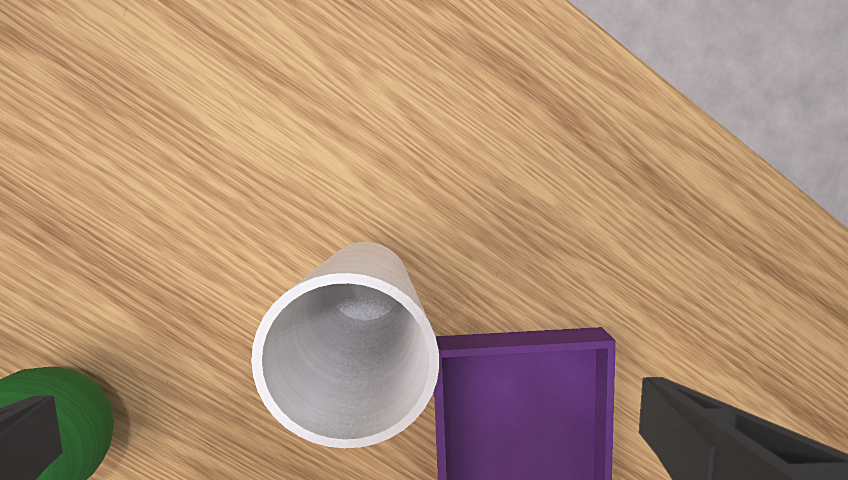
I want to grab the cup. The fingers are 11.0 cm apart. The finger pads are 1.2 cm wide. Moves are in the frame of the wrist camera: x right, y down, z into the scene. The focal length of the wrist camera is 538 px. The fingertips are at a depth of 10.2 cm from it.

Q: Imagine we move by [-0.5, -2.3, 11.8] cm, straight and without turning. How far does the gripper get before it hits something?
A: All the way

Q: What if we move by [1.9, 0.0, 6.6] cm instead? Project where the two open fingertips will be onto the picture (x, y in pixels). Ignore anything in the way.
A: [266, 352] and [618, 342]

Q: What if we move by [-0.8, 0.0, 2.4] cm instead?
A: [95, 388] and [567, 374]

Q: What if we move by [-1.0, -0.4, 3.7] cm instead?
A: [117, 360] and [545, 348]

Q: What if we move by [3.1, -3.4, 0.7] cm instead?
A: [239, 243] and [776, 232]

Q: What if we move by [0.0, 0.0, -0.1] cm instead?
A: [54, 426] and [642, 407]

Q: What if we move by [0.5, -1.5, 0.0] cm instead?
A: [86, 341] and [669, 326]

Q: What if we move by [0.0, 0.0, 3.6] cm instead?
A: [156, 375] and [584, 362]
